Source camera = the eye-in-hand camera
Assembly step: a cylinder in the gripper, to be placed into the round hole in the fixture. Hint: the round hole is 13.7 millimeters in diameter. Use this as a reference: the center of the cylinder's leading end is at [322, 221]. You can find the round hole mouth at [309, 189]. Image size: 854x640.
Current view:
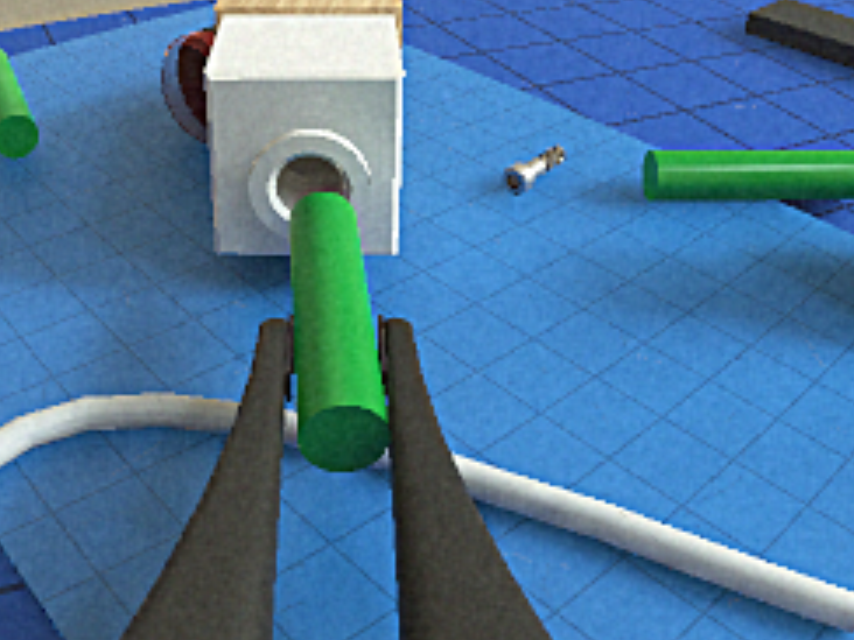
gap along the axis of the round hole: 4 mm
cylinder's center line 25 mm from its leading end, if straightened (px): [321, 292]
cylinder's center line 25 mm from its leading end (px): [329, 292]
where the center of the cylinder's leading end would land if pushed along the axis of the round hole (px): [322, 211]
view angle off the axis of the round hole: 28°
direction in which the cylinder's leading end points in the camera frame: [-0.06, -0.48, 0.88]
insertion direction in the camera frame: [0.00, -0.48, 0.88]
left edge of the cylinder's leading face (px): [288, 221]
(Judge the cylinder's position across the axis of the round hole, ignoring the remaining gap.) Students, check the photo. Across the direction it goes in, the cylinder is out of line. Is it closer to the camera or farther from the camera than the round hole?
Farther
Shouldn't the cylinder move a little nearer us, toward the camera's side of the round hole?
Yes
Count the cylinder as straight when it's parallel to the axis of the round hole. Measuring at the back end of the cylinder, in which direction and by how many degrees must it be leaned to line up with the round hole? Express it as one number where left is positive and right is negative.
+3°
